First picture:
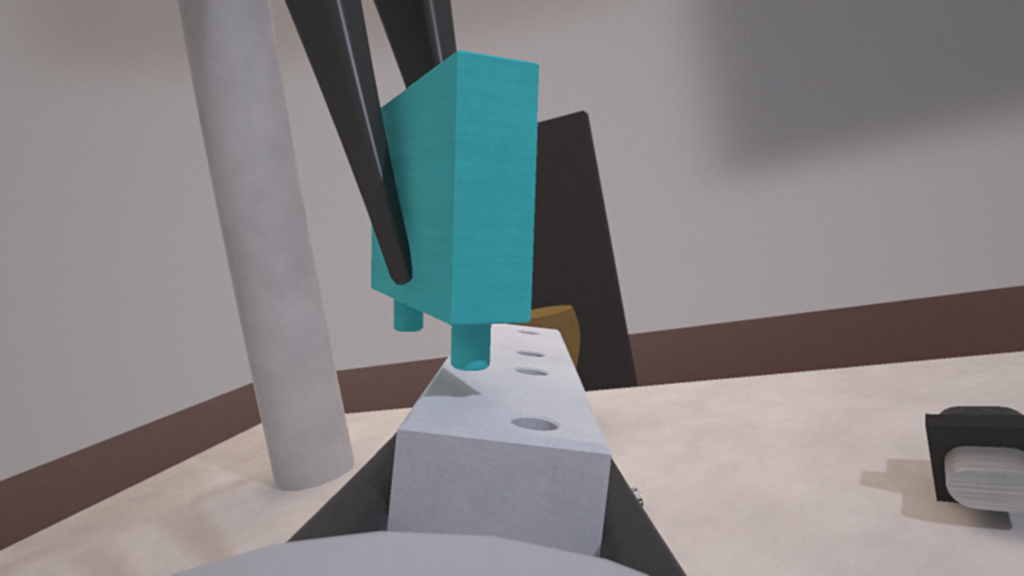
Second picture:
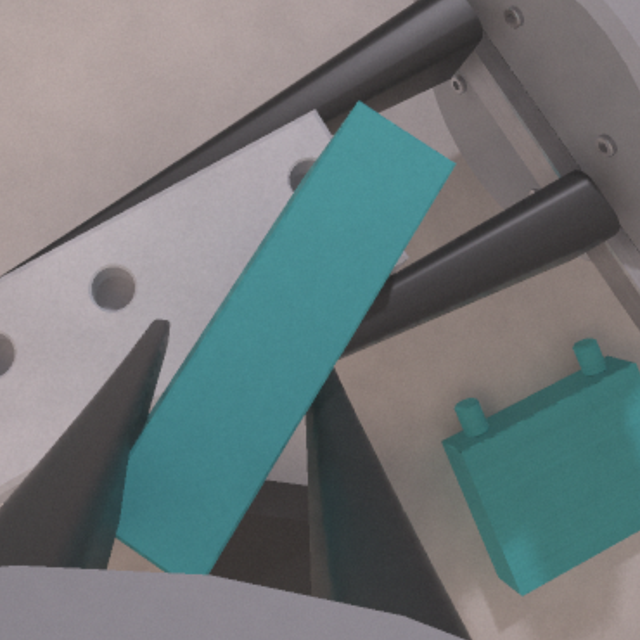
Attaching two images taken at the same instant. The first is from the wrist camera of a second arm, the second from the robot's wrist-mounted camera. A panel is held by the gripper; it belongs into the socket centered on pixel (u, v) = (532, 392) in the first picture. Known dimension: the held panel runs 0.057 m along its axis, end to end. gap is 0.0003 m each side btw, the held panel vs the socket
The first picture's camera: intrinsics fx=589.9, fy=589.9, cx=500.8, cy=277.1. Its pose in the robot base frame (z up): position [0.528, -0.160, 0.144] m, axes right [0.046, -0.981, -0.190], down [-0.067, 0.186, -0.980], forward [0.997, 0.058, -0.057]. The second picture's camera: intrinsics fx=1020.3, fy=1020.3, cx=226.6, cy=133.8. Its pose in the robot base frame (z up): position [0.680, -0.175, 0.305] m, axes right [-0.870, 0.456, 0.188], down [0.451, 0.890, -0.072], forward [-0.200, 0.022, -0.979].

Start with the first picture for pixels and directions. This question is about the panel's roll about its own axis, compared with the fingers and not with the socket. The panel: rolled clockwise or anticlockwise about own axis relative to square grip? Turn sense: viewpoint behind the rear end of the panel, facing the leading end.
Clockwise
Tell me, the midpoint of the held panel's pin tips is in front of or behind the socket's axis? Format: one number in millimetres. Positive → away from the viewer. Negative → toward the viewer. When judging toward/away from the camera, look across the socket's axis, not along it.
9.5
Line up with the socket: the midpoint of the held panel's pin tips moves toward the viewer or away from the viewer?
Toward
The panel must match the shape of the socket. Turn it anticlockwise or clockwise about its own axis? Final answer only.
Clockwise
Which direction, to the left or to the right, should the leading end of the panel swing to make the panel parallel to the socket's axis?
Left
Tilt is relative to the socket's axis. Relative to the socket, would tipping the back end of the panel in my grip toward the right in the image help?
Yes
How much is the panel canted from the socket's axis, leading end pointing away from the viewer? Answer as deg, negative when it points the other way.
2
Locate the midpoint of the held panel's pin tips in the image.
[434, 345]
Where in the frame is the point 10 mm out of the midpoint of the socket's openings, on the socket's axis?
[538, 345]
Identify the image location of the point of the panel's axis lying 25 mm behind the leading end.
[437, 236]
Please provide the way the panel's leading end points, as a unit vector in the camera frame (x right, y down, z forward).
[-0.03, 1.00, 0.08]
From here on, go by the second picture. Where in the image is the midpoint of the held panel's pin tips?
[237, 357]
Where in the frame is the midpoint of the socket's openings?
[213, 232]
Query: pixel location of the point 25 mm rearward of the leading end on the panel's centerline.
[253, 347]
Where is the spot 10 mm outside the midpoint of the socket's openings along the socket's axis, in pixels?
[214, 220]
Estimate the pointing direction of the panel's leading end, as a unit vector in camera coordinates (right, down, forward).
[-0.09, 0.27, 0.96]
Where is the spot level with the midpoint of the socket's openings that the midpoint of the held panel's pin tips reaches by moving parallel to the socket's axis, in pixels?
[235, 361]
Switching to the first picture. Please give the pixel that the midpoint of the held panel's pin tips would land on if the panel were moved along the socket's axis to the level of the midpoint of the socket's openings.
[432, 371]
